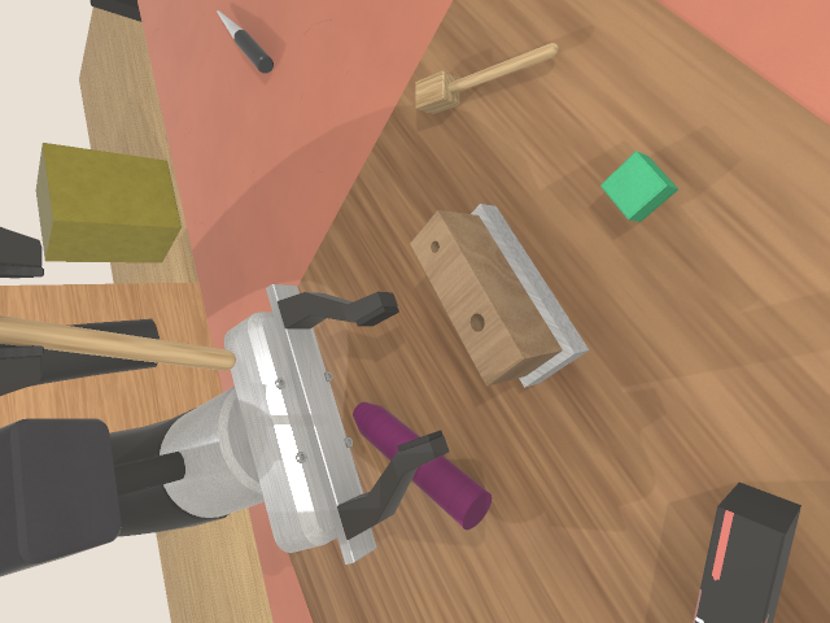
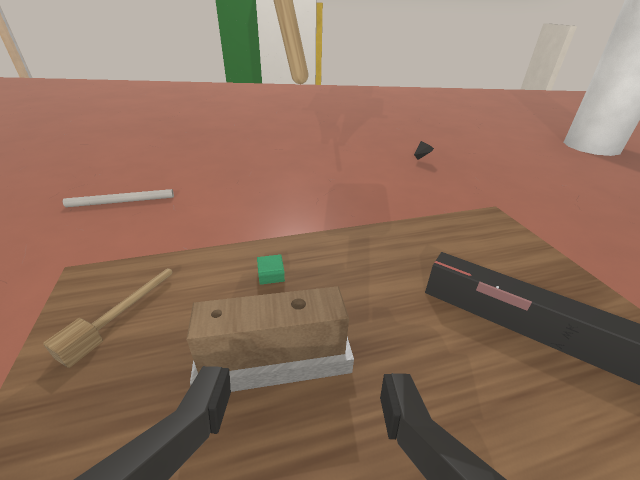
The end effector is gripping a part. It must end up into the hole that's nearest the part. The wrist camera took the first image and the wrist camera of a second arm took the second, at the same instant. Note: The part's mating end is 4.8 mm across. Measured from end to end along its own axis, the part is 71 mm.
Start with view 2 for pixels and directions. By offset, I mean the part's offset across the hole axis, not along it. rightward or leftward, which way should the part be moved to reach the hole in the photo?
leftward
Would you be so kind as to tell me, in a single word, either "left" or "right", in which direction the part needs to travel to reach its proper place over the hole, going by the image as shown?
left
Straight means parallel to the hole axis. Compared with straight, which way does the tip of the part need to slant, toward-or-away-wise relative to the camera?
Away from the camera
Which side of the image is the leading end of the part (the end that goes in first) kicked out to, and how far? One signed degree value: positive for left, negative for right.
-13°
